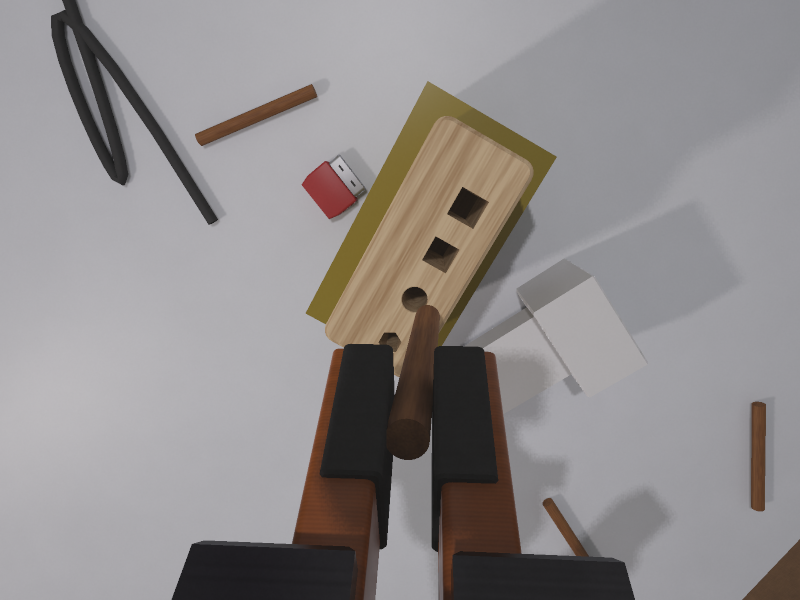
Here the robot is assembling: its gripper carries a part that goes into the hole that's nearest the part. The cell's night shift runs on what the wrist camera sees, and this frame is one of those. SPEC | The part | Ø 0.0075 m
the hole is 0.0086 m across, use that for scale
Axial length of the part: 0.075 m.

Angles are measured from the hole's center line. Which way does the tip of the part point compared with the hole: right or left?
Right

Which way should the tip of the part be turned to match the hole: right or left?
Left

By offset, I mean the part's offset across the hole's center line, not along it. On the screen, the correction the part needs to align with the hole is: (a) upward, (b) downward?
(a) upward

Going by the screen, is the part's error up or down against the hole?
The error is down on the screen.

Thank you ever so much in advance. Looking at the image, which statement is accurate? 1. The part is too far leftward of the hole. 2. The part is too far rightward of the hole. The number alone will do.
2
